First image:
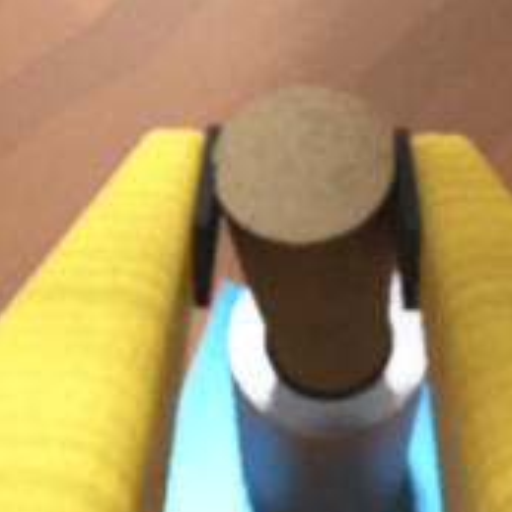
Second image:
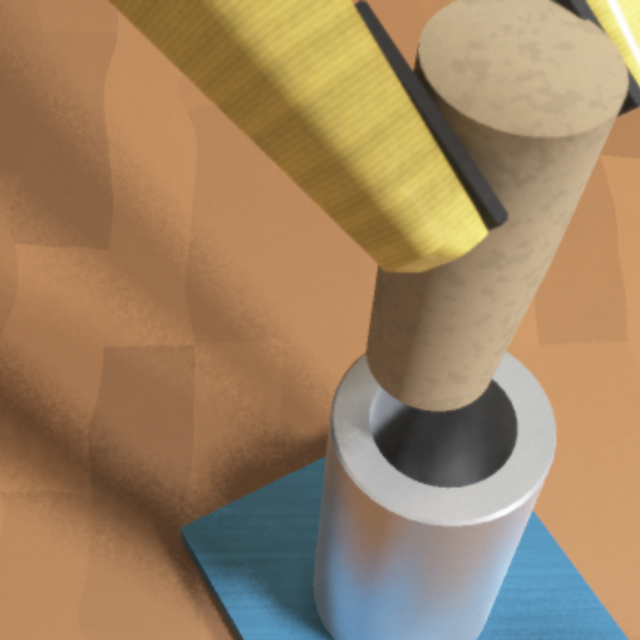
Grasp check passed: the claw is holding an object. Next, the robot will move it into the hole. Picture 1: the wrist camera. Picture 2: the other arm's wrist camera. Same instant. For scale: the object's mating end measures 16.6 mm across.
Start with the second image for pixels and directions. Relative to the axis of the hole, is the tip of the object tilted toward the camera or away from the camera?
toward
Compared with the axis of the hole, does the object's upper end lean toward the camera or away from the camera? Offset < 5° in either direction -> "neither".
neither
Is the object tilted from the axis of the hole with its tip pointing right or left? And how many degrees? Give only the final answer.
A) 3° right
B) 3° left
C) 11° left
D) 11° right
B
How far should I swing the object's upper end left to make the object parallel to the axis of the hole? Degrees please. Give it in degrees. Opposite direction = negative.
3
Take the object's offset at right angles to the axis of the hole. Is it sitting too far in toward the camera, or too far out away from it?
Too far out away from it
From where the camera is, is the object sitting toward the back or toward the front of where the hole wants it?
back
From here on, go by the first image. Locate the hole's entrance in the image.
(328, 338)
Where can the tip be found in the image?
(330, 335)
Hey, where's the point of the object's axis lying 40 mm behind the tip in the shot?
(303, 168)
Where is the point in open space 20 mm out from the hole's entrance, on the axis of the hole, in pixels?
(332, 270)
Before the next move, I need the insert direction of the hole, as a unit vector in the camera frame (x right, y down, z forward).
[-0.01, 0.53, 0.85]
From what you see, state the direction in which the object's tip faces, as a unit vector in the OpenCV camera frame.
[0.07, 0.54, 0.84]
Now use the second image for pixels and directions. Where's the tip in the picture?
(429, 357)
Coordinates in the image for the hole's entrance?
(443, 421)
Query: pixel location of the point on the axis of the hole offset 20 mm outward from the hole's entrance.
(469, 320)
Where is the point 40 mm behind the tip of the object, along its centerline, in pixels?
(519, 74)
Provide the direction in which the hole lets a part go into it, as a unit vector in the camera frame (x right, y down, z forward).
[-0.03, 0.53, 0.85]
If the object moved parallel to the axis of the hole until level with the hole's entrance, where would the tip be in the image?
(420, 402)
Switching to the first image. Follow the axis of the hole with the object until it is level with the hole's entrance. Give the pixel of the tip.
(328, 365)
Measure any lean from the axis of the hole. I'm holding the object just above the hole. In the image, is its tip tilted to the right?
Yes
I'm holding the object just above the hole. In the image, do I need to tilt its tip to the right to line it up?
No
